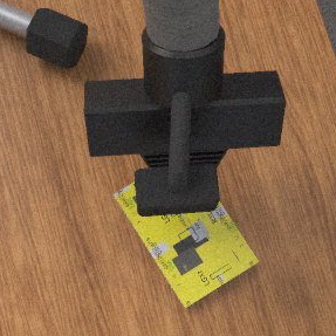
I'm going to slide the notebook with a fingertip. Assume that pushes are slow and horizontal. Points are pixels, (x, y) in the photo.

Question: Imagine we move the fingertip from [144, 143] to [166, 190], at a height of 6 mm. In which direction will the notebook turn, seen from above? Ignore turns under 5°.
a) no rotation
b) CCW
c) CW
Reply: a
